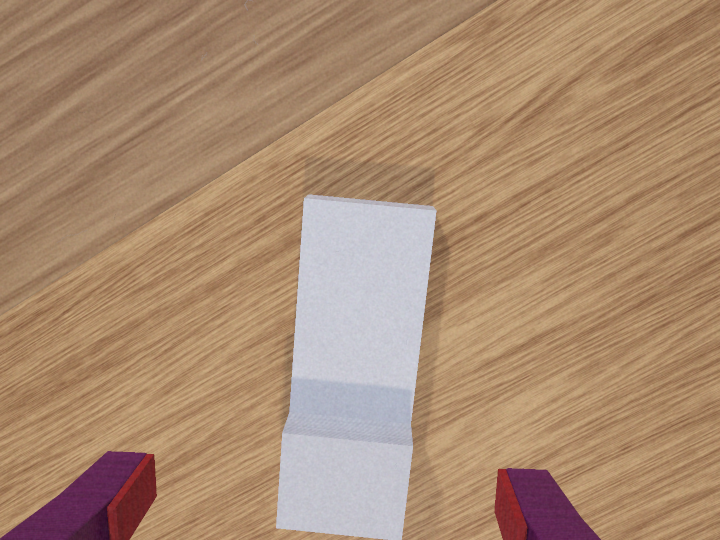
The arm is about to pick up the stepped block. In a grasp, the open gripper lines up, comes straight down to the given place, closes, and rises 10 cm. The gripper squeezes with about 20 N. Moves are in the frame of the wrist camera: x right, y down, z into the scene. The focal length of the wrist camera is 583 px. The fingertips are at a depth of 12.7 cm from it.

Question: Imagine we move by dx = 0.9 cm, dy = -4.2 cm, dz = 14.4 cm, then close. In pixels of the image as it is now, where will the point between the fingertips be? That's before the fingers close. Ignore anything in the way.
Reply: (363, 279)

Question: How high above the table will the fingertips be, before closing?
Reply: 1.0 cm

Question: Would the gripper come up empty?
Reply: No

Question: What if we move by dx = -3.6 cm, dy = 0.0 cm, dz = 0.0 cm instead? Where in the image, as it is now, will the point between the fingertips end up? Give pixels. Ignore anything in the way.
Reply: (156, 482)

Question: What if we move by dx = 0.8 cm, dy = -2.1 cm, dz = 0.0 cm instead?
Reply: (363, 385)
